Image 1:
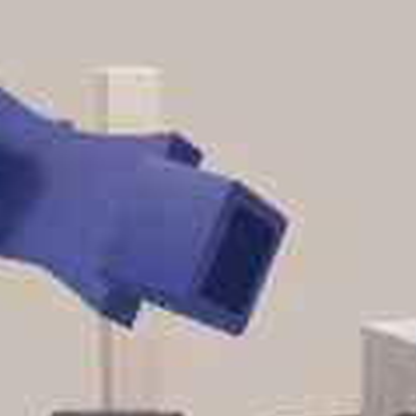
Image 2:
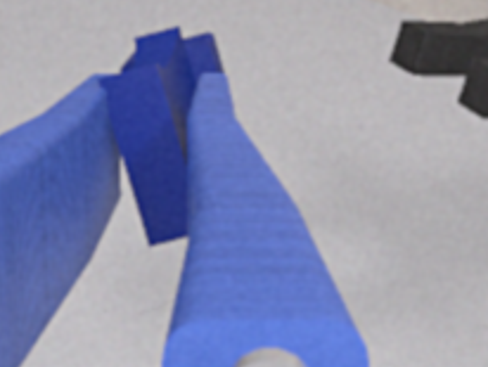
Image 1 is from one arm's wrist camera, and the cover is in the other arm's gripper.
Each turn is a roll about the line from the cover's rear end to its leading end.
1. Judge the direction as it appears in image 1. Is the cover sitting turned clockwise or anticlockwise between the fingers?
Clockwise
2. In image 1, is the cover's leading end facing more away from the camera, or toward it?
Toward
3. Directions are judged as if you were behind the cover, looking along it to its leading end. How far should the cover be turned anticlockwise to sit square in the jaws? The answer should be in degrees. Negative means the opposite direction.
-15
